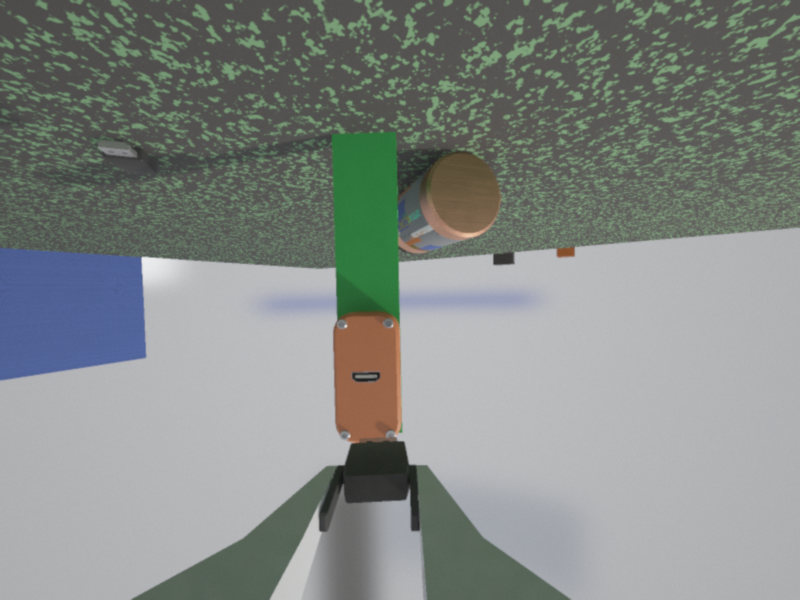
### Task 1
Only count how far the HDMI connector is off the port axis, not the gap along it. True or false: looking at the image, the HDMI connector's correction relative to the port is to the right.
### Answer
False

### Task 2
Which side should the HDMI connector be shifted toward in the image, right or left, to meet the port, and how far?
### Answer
Left, 13.6 mm

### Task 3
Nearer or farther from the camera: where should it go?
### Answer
nearer

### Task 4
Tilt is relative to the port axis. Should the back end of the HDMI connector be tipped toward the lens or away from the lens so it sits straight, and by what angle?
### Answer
Away from the lens, 9°

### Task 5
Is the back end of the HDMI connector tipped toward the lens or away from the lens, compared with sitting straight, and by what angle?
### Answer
Toward the lens, 9°

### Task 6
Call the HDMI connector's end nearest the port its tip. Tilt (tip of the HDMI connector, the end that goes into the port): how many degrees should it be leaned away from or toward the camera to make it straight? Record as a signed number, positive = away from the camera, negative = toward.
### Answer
-9°

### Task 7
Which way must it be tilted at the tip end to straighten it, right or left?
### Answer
right

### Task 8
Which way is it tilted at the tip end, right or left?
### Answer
left
